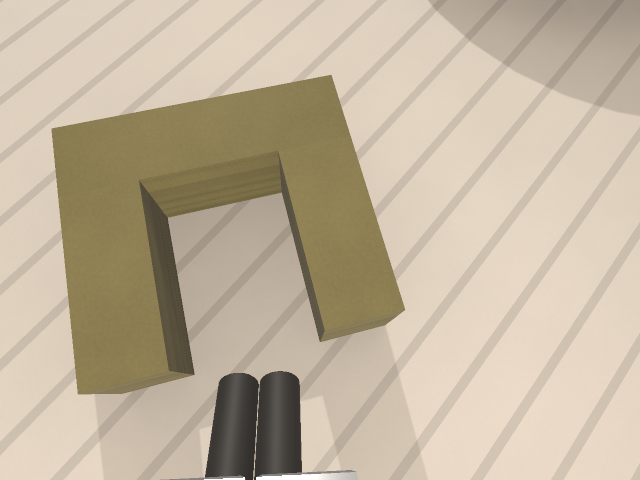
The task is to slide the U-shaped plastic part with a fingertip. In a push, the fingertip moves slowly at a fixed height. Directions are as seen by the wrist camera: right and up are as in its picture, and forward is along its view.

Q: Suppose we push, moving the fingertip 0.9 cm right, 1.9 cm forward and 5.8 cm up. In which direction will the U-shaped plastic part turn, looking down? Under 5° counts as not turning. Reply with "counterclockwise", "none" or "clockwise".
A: counterclockwise

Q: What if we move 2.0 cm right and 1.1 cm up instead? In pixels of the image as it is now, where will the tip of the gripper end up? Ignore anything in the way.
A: [339, 339]
